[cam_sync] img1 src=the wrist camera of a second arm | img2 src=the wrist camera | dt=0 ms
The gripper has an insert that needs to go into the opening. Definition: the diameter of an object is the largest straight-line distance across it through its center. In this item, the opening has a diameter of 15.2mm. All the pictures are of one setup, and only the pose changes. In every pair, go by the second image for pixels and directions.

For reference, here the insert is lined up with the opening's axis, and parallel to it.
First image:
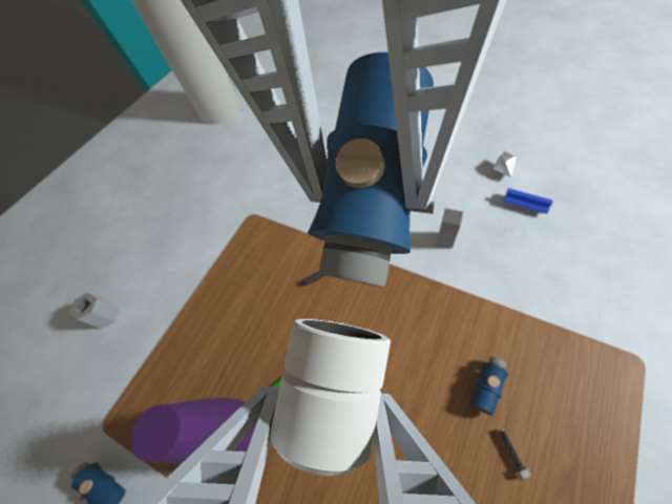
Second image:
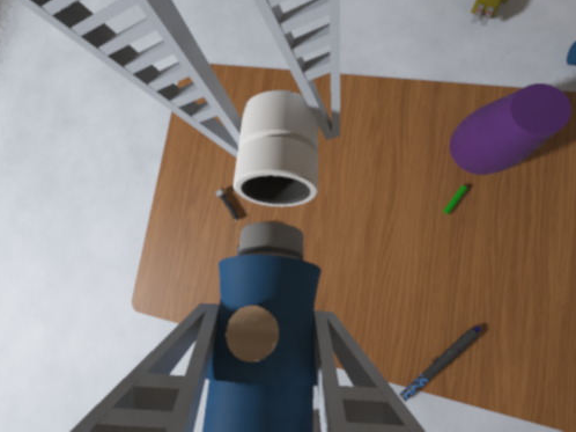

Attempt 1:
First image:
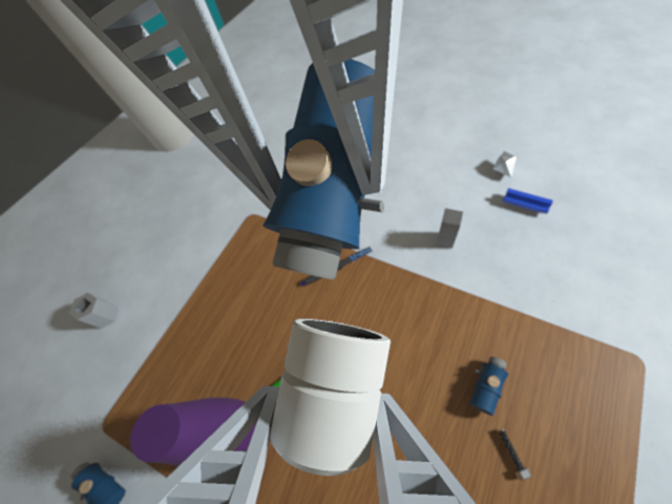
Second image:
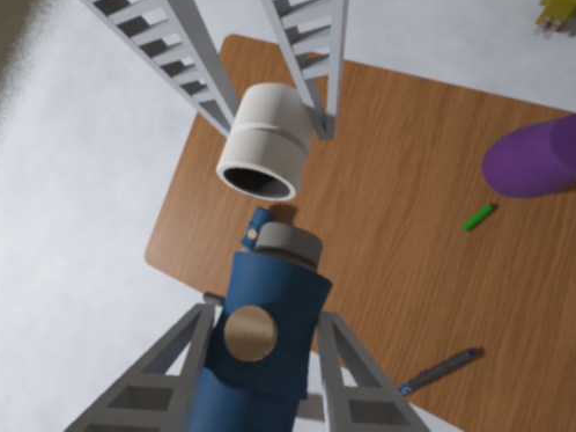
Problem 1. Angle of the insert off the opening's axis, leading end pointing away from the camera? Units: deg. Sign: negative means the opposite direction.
0
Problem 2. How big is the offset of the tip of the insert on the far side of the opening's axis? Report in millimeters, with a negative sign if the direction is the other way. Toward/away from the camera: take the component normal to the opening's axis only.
-1.9
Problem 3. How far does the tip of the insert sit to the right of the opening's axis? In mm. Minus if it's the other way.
11.2
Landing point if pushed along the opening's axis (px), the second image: (303, 193)

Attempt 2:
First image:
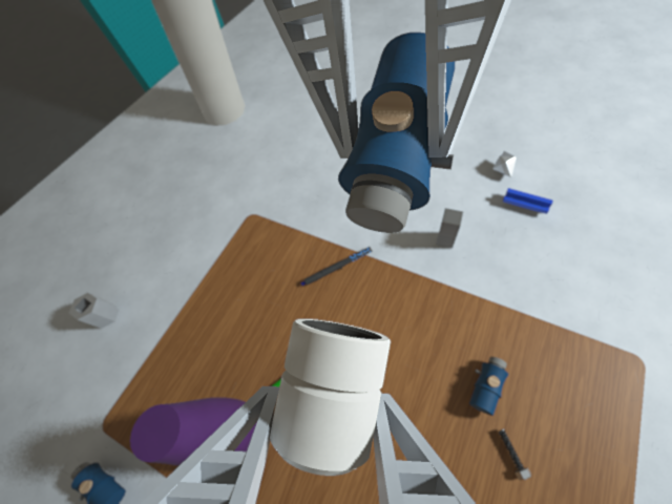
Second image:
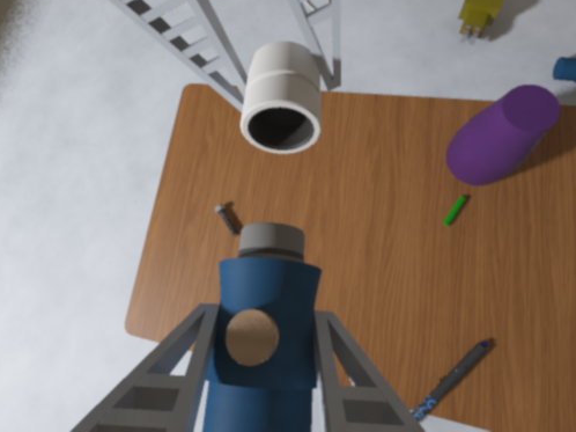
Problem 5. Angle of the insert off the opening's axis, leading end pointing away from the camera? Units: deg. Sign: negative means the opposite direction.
-10
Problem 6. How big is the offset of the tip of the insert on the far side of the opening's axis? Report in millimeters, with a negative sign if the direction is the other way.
5.7
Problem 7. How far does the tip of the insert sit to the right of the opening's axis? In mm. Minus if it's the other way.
-0.1
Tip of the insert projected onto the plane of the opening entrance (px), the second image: (279, 144)

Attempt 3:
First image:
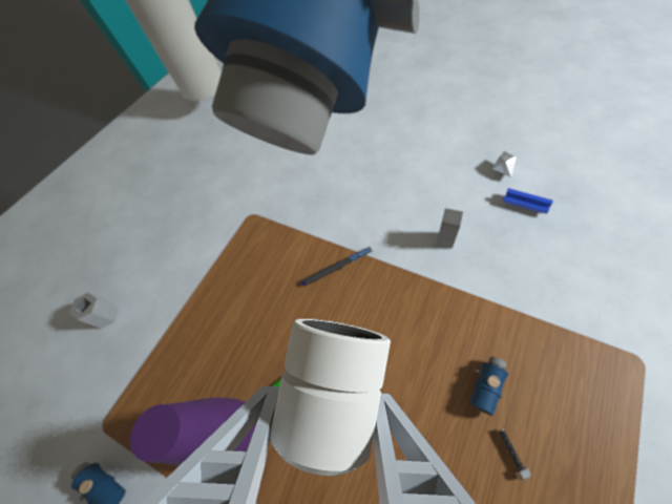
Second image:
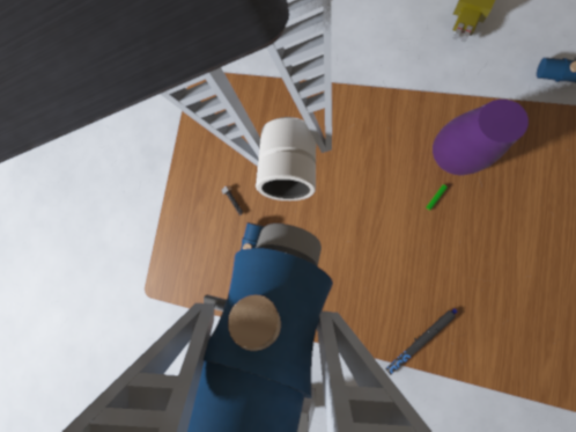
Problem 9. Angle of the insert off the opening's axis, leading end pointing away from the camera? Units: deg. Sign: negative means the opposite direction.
7
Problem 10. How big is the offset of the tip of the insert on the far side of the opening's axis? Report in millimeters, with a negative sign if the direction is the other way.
-31.1
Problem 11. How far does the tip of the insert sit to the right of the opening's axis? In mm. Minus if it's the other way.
2.4
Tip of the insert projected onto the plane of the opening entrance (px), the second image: (296, 141)

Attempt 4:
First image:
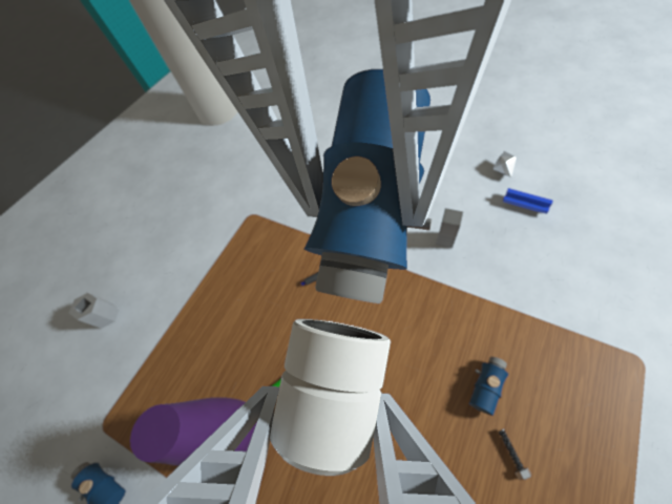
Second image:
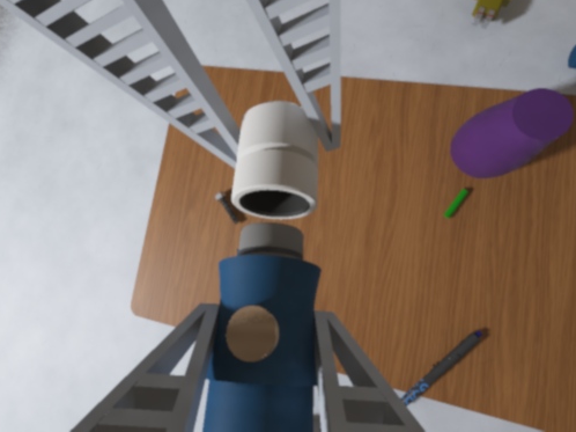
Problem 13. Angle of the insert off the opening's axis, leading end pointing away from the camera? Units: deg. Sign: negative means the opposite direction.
0
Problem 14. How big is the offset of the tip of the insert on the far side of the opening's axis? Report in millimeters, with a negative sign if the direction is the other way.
0.0
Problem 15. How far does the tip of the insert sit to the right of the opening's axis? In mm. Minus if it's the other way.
0.0
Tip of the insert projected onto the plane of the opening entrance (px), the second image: (274, 204)

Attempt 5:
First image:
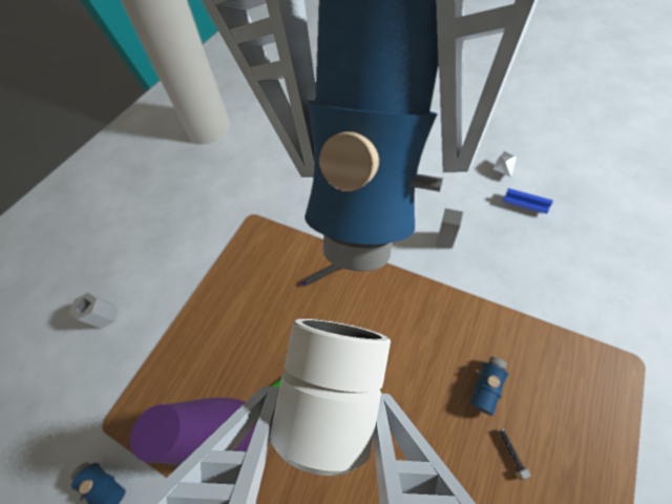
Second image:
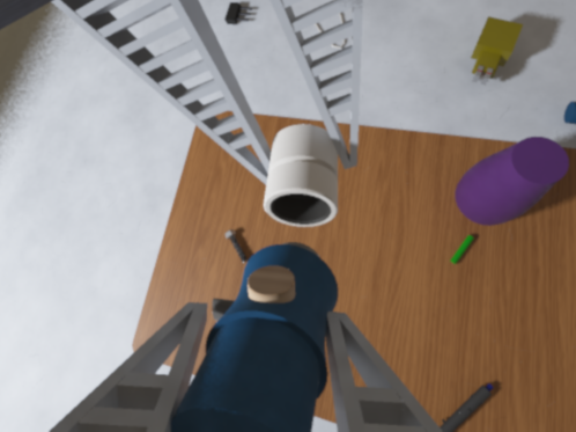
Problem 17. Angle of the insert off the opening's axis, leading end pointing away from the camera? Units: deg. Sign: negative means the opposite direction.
33
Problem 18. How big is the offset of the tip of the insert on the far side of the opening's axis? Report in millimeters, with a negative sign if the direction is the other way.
0.0
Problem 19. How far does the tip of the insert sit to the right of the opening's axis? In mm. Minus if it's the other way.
0.1
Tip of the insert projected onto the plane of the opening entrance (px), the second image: (300, 210)
